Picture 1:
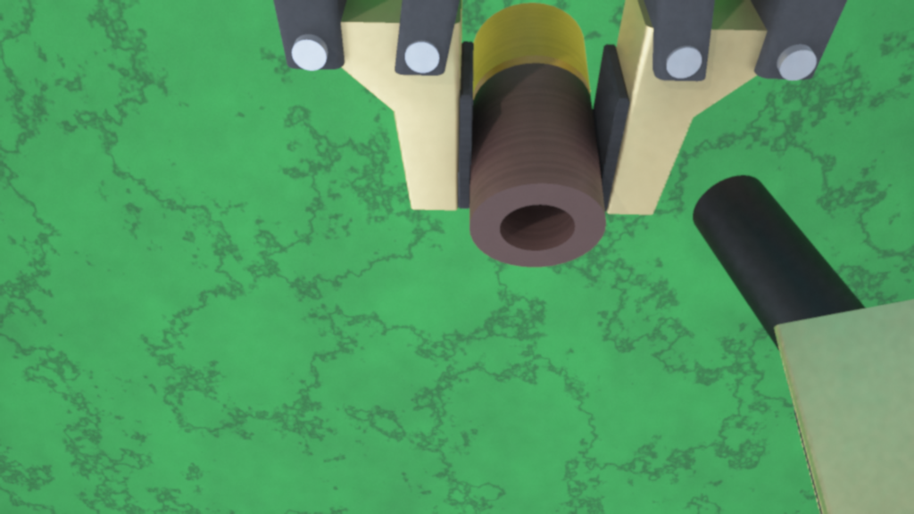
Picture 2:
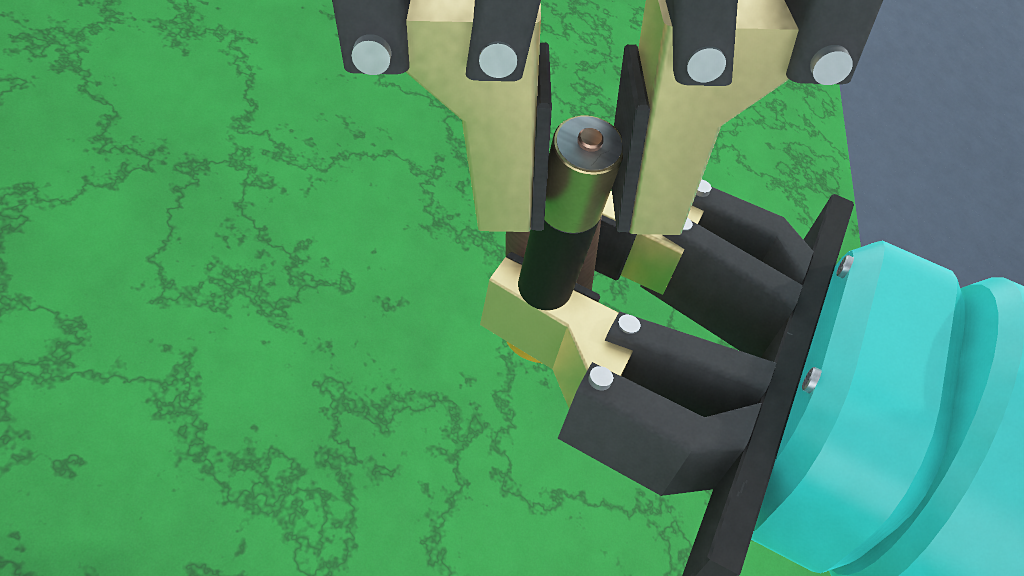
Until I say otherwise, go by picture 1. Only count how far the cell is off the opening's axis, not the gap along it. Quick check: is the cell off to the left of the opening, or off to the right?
It's off to the right.
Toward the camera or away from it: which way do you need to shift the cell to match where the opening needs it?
Away
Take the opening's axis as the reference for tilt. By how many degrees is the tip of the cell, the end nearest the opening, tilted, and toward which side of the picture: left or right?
15° to the left
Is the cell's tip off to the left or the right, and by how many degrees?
The left, 15°
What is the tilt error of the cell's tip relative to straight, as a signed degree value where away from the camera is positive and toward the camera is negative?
+8°
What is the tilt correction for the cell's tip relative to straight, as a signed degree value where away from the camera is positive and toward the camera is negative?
-8°
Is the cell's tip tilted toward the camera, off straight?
No.
